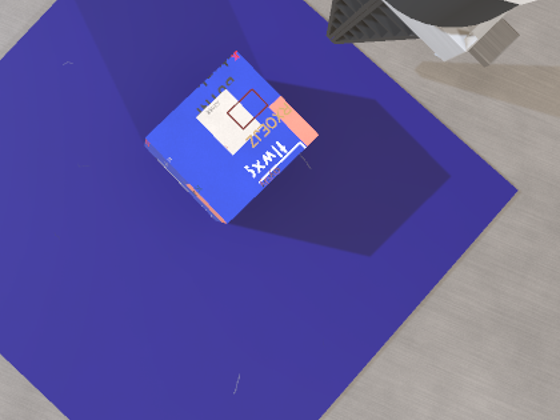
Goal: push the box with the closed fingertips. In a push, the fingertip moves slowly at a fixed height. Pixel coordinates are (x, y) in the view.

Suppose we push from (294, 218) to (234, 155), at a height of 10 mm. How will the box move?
It slides along with almost no turn.
